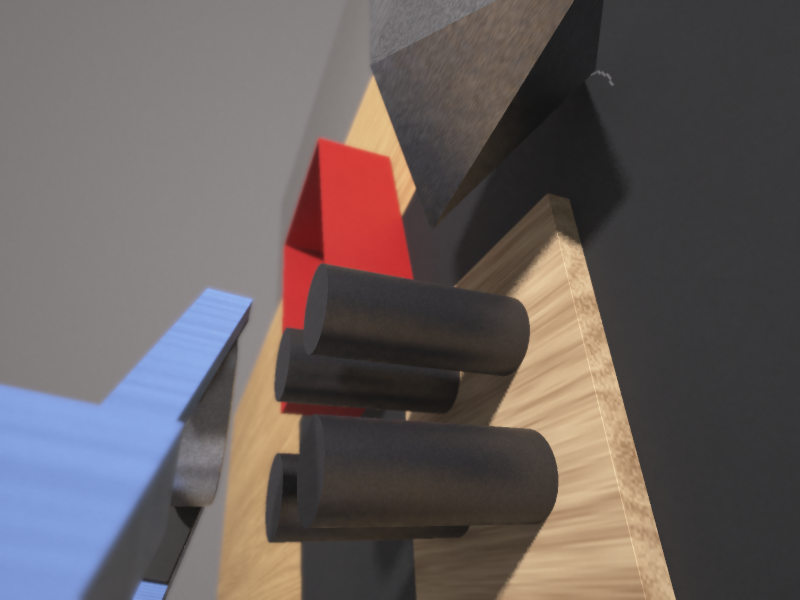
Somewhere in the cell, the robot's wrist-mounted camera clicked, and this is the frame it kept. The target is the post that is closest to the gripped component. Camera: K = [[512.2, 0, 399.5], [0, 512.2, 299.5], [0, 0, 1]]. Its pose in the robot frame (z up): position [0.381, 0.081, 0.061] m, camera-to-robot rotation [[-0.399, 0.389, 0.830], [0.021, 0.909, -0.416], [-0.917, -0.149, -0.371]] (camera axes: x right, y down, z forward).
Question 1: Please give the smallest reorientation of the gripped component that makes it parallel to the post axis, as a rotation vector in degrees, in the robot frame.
[0, 0, 0]
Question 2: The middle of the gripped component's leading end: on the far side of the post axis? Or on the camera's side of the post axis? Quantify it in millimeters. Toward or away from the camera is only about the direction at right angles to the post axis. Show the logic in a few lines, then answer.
Leading end at x=223, y=410, post at x=309, y=469
Gap along the axis ≈ 22.0 mm
Pushed straight on, it lands at x=323, y=417
Its miss has a component of 9.1 px towards the camera
Scale that way ≈ 1.08 px/mm
Offset = 9.1 / 1.08 = 8.4 mm
Answer: 8.4 mm to the camera's side
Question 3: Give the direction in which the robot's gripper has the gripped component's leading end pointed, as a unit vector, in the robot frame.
[0.00, 0.00, -1.00]
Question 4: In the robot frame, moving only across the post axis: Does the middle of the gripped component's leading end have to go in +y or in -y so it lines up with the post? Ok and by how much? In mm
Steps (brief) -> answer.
Move down in the image ≈ 11.8 mm, along [0.16, 0.99, 0.00]
Move away from the camera ≈ 8.4 mm, along [0.99, -0.16, 0.00]
y: 11.8 × 0.99 + 8.4 × -0.16 = 10.3 mm
Answer: 10.3 mm +y
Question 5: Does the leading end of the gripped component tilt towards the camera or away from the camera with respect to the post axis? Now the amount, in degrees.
0 degrees
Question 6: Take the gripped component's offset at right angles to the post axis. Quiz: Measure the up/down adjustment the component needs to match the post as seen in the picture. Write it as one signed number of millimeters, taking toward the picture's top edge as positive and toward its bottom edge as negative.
-11.8 mm
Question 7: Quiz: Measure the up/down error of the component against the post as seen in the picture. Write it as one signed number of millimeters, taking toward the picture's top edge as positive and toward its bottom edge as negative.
+11.8 mm
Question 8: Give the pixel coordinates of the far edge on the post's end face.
x=297, y=466
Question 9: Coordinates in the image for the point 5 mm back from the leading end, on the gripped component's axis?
x=198, y=408
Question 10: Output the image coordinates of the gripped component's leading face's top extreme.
x=234, y=324
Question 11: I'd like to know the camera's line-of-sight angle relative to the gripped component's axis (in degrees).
85
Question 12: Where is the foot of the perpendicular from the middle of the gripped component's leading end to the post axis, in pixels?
x=212, y=466
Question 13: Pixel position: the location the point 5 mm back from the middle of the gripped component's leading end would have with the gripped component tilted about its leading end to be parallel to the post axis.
x=198, y=408
